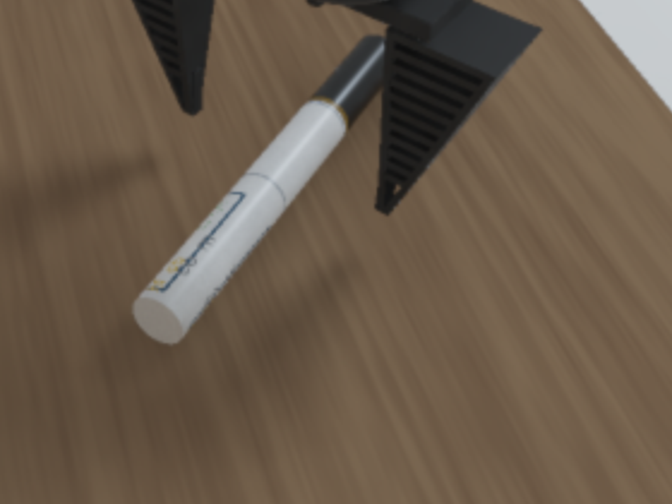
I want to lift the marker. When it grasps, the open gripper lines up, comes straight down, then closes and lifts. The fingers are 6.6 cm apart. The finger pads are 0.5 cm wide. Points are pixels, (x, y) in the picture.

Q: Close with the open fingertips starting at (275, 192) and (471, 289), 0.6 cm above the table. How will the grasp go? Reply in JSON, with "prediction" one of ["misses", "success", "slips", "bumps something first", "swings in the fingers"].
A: {"prediction": "bumps something first"}
